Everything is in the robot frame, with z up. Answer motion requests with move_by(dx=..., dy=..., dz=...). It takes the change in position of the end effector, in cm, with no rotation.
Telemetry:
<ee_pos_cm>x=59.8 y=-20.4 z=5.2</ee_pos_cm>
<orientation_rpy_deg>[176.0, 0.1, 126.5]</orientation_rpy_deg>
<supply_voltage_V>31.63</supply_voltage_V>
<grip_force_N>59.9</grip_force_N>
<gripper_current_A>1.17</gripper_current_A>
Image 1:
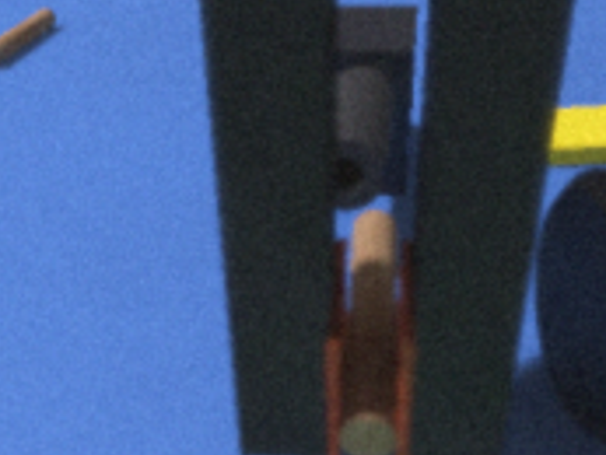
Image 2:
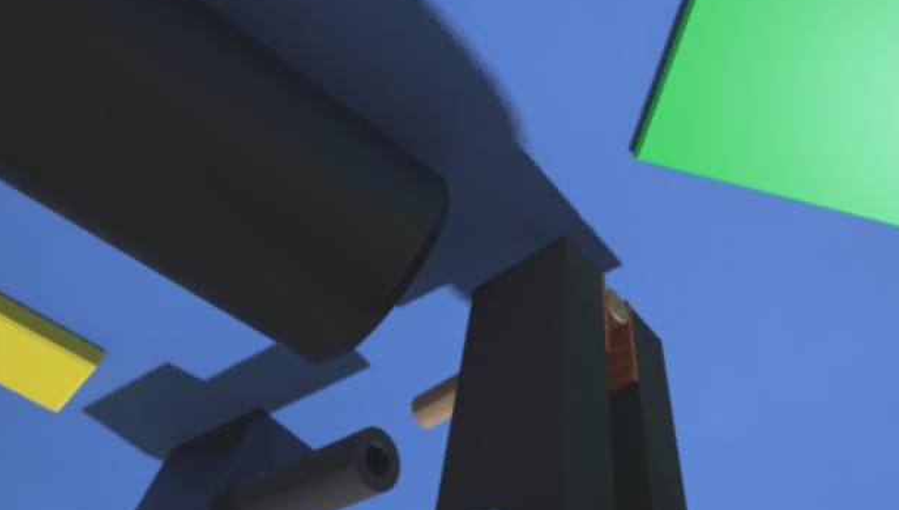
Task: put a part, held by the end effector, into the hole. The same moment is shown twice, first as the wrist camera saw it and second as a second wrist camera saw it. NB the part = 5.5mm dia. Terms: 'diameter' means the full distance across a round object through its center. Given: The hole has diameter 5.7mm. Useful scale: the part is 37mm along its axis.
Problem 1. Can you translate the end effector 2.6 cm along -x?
move_by(dx=-2.6, dy=0.0, dz=0.0)
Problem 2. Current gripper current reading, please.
1.17 A
